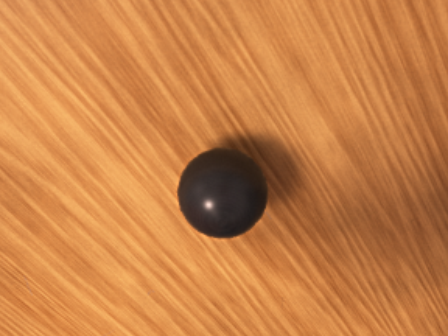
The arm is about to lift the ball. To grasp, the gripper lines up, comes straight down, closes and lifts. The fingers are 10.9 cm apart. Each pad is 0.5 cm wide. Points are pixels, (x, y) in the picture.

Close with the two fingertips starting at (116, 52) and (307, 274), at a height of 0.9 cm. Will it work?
Yes.
